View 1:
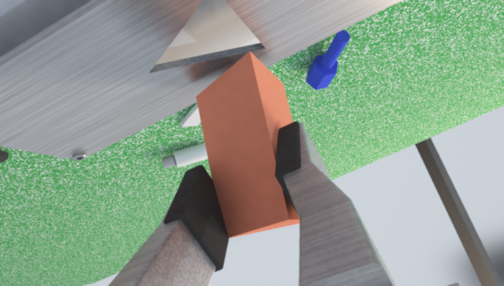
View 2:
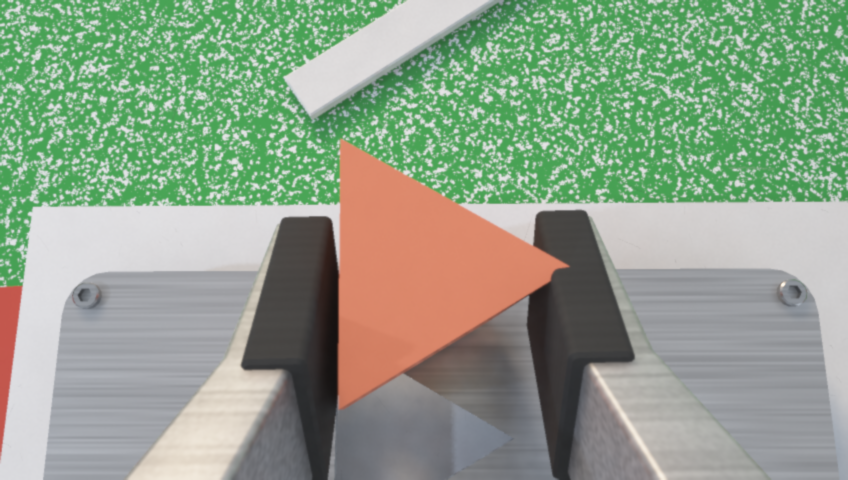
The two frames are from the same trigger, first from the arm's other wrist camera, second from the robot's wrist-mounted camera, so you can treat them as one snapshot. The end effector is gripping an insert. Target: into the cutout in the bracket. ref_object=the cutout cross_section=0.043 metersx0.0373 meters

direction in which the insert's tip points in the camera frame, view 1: [-0.21, -0.94, 0.26]
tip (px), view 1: [243, 78]
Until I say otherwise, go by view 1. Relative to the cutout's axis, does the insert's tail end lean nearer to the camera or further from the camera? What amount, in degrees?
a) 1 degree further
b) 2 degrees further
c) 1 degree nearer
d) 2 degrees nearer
b
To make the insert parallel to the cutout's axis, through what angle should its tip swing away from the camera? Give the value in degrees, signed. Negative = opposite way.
2
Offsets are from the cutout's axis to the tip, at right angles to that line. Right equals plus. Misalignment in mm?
6.5 mm
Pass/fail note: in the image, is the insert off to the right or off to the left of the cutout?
Off to the right
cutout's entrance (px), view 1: [210, 40]
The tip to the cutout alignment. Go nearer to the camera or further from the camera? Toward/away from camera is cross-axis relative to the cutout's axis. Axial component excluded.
nearer
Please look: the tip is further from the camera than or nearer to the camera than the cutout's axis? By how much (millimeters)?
23.2 mm further
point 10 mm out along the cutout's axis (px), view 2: [391, 441]
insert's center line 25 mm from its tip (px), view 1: [257, 141]
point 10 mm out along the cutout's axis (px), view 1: [219, 65]
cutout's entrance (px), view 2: [394, 438]
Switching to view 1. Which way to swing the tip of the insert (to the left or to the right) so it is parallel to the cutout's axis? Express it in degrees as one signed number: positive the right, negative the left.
-6
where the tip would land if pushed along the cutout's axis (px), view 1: [238, 66]
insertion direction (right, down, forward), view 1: [-0.31, -0.90, 0.30]
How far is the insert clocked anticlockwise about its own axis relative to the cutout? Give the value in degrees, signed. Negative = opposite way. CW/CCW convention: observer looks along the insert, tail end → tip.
1
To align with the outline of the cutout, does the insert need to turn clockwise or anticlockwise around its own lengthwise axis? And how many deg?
1 degree clockwise
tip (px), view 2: [394, 319]
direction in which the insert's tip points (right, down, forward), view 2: [-0.10, 0.23, 0.97]
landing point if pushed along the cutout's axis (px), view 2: [396, 322]
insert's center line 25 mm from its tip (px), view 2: [402, 302]
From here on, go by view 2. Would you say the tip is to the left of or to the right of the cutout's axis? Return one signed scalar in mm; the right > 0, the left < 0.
0.1
